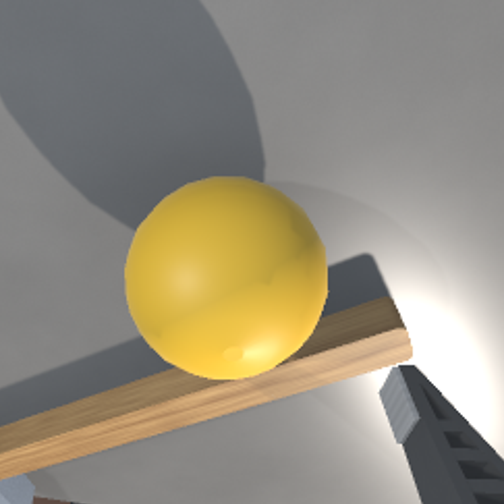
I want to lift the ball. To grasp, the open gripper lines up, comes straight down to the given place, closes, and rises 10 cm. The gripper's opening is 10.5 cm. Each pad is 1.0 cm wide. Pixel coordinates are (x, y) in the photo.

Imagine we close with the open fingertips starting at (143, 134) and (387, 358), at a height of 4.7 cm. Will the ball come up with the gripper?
No
